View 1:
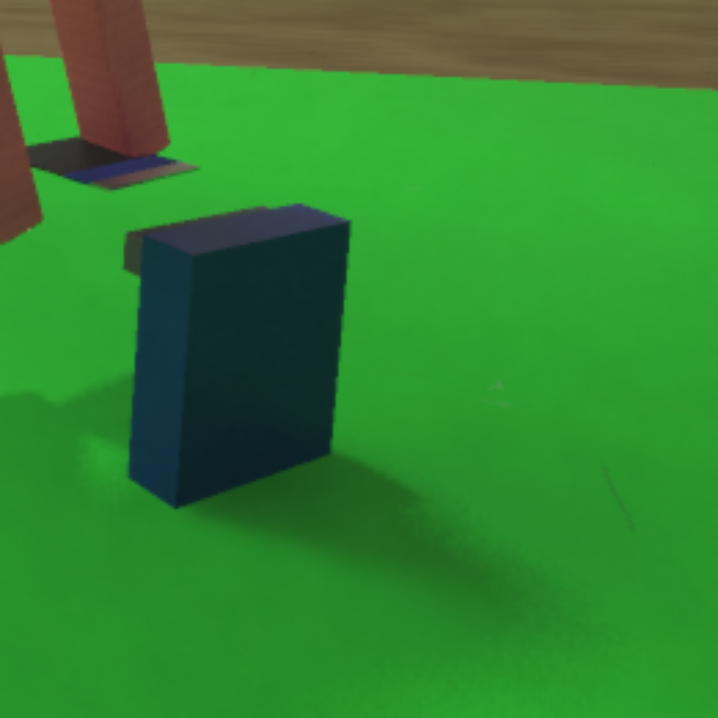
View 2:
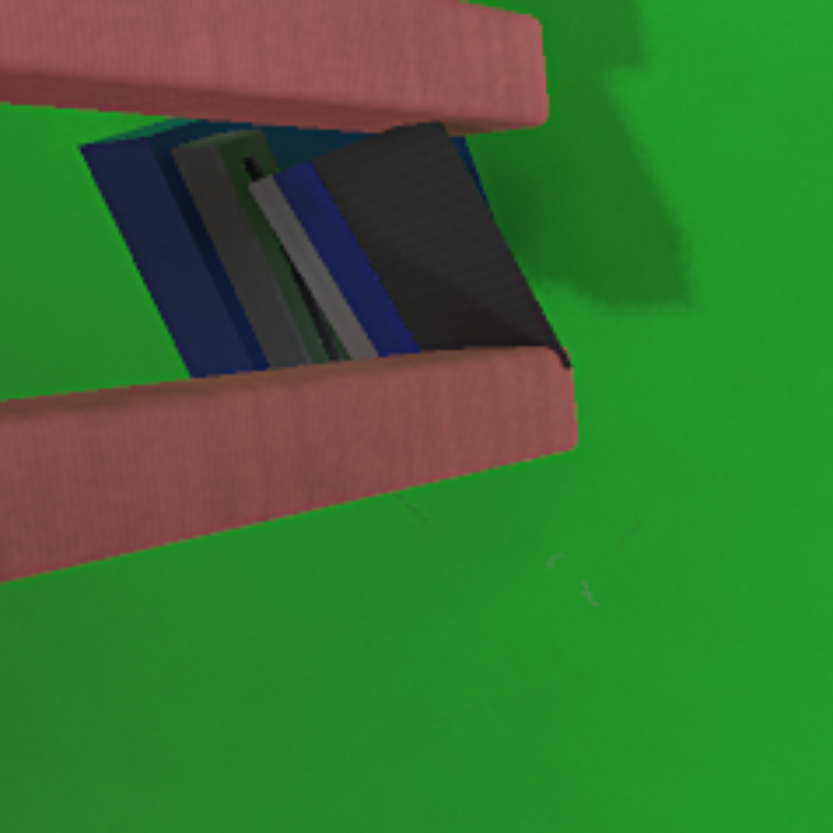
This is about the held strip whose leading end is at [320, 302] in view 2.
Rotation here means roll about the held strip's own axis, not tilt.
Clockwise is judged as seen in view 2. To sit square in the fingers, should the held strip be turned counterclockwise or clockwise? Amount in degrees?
21° clockwise

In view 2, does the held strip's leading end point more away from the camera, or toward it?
Away

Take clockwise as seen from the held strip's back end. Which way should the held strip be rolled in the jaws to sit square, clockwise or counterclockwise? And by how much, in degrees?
21° clockwise

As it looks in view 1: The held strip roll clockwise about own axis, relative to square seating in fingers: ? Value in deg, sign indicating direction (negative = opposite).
21
